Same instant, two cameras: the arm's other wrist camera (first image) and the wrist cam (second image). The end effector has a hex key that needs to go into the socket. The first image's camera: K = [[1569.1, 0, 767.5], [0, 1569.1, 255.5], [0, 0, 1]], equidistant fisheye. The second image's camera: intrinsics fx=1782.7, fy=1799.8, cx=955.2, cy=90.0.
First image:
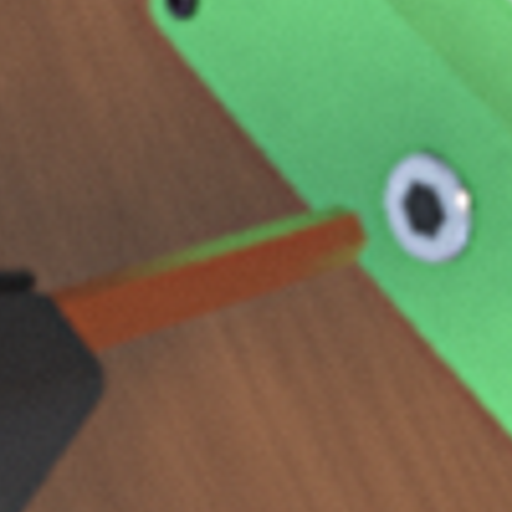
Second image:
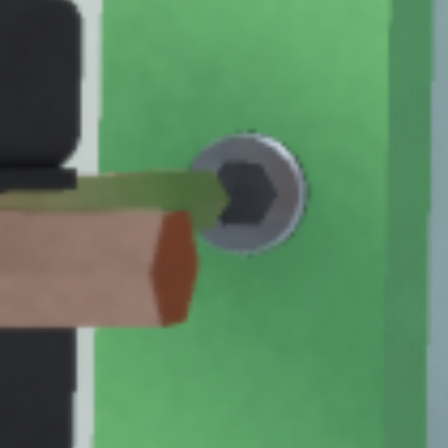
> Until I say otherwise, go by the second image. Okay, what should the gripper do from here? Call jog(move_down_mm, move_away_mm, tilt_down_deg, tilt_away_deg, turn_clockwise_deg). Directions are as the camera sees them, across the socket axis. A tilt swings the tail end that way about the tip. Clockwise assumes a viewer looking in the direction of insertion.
jog(0.0, -0.2, 0, 0, 0)
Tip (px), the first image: [349, 232]
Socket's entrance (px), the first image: [423, 210]
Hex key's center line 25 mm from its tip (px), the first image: [116, 307]
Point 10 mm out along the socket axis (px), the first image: [344, 235]
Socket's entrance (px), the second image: [241, 194]
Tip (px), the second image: [196, 198]
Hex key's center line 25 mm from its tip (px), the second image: [51, 214]
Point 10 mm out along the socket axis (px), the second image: [196, 198]
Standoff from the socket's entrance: 9.5 mm
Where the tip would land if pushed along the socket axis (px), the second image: [239, 194]
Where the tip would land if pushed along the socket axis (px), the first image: [424, 208]
